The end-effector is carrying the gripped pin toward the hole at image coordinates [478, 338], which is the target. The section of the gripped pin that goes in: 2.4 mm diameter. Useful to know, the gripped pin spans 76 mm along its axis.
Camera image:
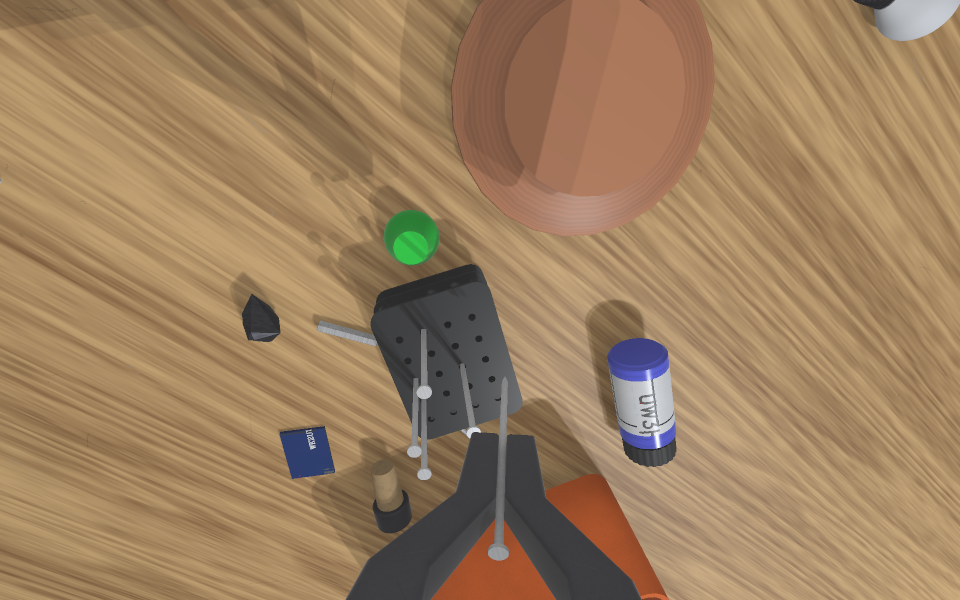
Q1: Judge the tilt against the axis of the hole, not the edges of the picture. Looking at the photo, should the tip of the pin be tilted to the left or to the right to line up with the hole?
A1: To the left.
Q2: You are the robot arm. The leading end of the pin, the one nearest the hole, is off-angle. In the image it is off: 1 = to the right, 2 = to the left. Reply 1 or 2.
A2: 1
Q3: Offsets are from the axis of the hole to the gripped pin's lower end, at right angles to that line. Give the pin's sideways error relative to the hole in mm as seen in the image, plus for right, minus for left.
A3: +6.1 mm
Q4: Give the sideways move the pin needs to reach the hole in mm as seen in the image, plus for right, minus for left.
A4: -6.1 mm
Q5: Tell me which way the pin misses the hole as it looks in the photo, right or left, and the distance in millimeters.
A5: Right, 6.1 millimeters
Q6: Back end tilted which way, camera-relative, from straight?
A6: Away from the camera.
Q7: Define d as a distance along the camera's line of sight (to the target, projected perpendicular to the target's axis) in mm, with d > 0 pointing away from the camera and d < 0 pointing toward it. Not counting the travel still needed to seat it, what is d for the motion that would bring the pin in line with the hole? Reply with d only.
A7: -5.1
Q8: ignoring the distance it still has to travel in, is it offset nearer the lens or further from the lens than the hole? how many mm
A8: further from the lens, 5.1 mm
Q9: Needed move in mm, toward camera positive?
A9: 5.1 mm
